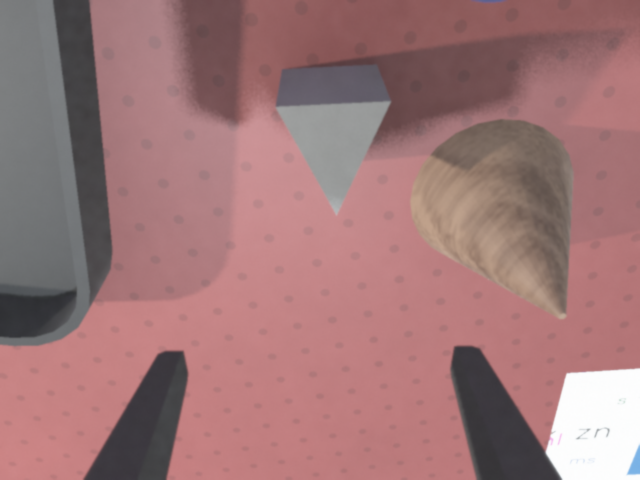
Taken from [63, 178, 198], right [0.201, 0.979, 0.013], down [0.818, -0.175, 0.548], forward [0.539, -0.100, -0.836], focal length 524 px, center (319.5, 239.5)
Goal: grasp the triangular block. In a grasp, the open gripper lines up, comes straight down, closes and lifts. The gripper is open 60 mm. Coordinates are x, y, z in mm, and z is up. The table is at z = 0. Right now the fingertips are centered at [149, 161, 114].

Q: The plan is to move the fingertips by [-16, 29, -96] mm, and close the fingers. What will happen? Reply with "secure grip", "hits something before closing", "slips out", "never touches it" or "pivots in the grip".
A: hits something before closing
